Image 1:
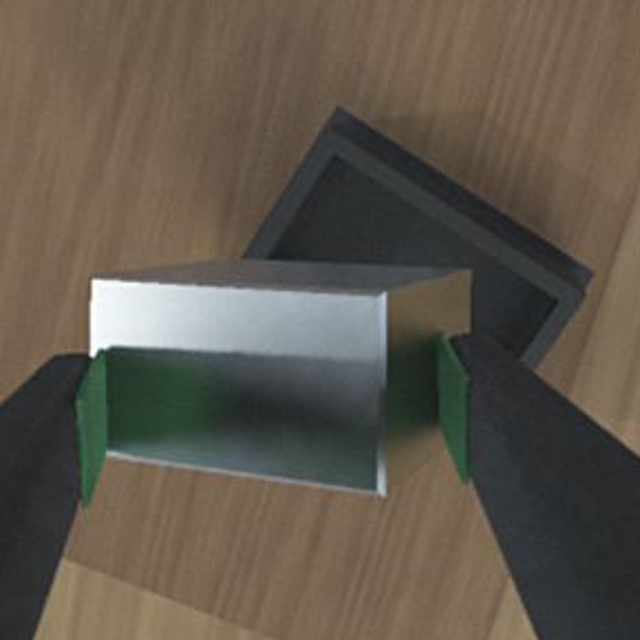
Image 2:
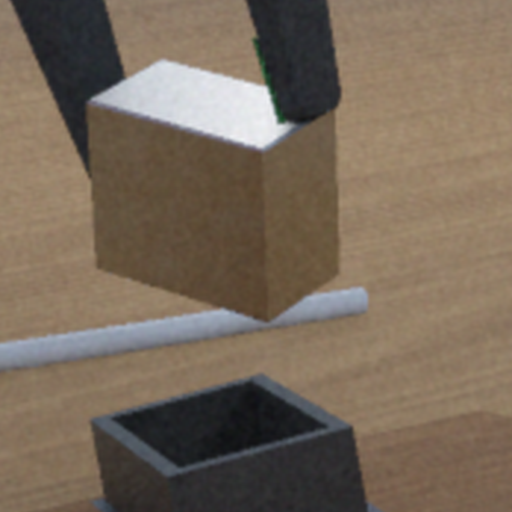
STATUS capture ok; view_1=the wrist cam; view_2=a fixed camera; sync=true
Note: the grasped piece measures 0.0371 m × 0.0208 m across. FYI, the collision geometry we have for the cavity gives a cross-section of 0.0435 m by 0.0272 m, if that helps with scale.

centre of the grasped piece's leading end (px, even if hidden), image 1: (341, 338)
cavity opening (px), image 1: (400, 294)
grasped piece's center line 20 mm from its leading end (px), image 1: (275, 361)
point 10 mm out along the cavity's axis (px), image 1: (394, 308)
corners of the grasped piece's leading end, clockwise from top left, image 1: (229, 262), (467, 273), (467, 424), (227, 398)
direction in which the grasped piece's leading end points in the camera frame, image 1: [0.40, 0.05, 0.91]
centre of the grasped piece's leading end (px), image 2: (217, 273)
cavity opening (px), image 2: (216, 422)
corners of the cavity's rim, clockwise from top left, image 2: (109, 418), (251, 380), (330, 427), (179, 468)
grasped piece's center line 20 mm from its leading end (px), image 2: (213, 167)
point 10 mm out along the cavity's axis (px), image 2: (206, 366)
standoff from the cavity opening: 26.4 mm
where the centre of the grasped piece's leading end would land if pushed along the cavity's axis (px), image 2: (245, 422)
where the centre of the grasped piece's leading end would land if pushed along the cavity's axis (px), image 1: (364, 296)

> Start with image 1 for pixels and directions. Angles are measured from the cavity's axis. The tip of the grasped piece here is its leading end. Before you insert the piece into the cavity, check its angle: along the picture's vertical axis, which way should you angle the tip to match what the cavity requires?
Up

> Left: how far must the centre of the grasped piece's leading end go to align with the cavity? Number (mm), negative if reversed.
-6.0

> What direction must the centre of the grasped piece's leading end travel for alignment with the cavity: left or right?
right

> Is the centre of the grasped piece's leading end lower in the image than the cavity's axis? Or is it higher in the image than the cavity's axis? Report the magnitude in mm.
0.6 mm lower

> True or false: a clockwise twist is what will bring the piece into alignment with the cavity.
True

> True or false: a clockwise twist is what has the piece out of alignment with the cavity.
False

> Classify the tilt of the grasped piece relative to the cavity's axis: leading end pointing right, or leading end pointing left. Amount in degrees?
15° right

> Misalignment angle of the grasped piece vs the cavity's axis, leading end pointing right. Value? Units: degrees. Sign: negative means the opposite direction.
+15
